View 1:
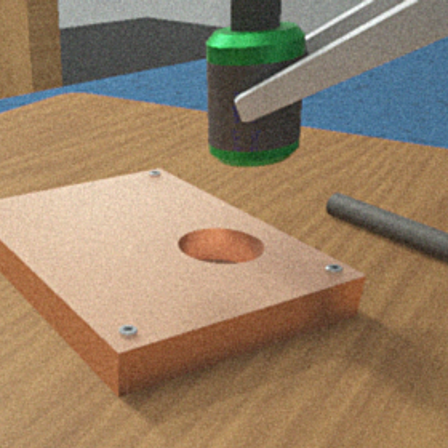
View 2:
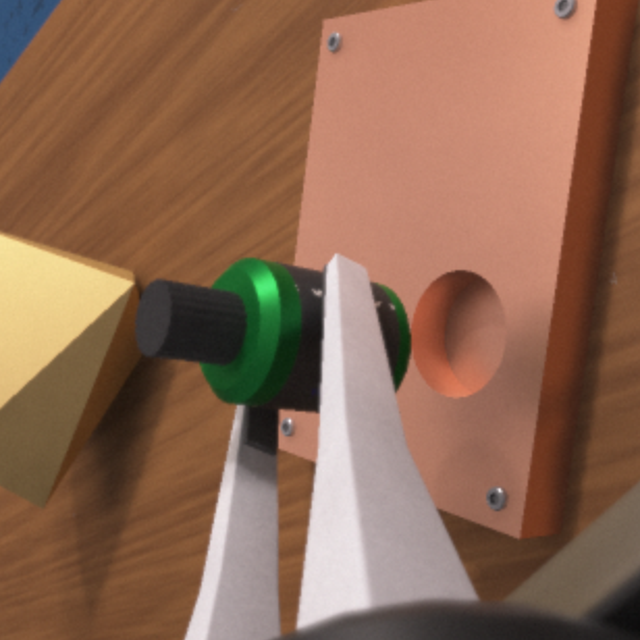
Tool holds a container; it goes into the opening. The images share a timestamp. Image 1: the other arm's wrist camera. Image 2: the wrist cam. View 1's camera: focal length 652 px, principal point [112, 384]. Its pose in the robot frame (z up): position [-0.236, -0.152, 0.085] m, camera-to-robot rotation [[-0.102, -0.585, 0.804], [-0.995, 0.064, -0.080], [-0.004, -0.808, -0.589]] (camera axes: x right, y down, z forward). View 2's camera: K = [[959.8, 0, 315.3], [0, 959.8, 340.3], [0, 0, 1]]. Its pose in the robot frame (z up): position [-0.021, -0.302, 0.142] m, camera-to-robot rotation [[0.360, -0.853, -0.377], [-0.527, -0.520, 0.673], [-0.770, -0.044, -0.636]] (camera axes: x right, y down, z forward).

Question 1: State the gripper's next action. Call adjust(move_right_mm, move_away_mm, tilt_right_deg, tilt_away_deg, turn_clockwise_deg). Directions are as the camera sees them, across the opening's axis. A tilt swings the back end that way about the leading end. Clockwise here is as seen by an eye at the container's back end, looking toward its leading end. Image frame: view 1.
adjust(-5.7, -0.4, 6, 0, 0)
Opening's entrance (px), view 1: [220, 245]
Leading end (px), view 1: [253, 155]
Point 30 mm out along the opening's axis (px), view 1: [232, 129]
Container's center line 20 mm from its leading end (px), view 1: [254, 67]
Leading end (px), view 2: [374, 351]
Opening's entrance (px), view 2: [456, 333]
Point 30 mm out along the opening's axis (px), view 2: [330, 324]
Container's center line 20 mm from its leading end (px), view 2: [272, 335]
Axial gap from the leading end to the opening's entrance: 23.9 mm
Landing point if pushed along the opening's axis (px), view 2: [472, 355]
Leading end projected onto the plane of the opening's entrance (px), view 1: [242, 246]

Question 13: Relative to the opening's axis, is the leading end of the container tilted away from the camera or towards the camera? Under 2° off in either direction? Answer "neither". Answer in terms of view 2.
Towards

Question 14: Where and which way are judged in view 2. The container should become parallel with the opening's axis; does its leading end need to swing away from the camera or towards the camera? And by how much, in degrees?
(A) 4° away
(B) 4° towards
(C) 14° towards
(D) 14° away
A
